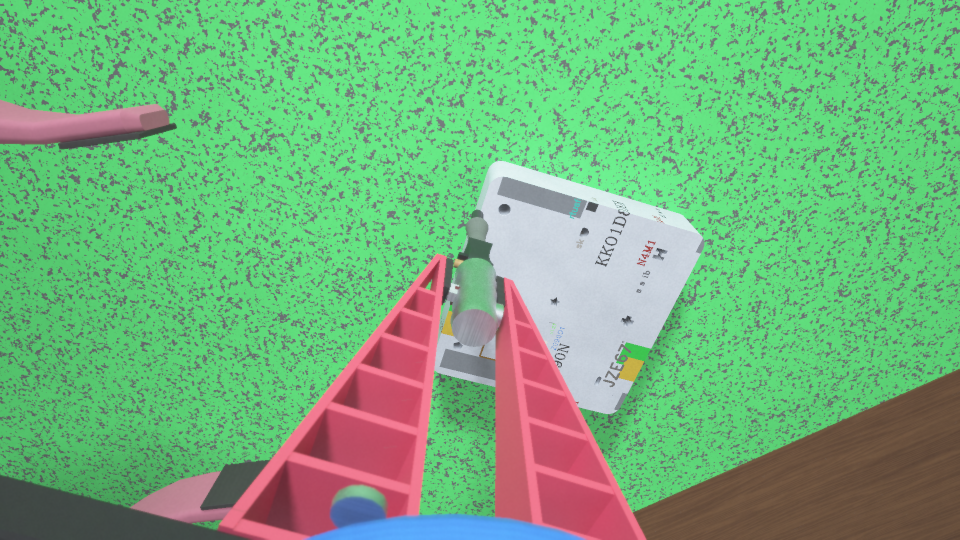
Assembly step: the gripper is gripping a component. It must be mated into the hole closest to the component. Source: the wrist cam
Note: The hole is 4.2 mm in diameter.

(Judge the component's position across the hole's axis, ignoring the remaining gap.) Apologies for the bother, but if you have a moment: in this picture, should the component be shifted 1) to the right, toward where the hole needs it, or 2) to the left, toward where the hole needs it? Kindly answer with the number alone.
1
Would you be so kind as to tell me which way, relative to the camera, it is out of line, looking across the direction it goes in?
Toward the camera
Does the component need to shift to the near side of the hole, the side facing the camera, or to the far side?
far
